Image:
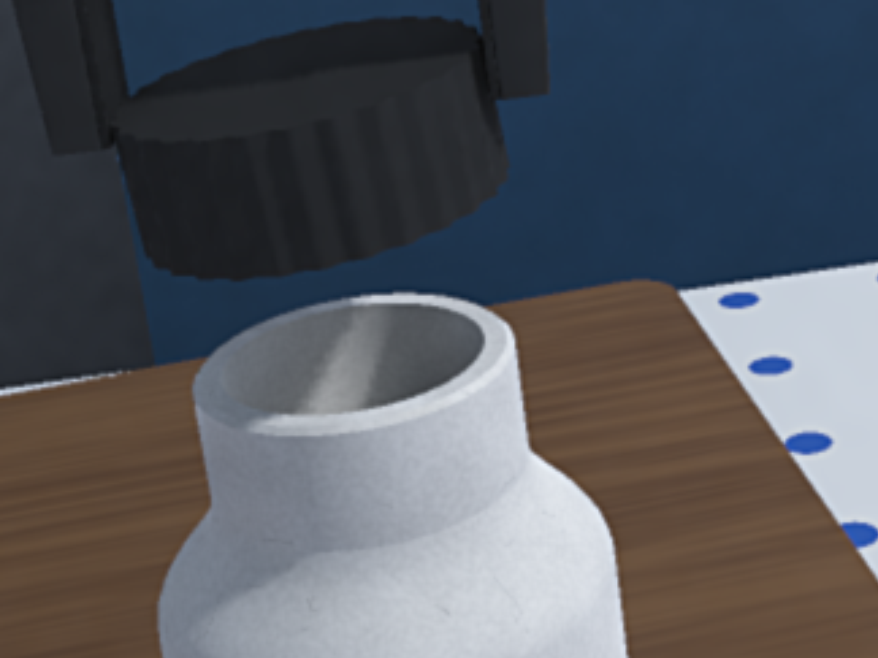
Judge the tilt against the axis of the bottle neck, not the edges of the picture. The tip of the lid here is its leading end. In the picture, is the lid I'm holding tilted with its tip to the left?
No
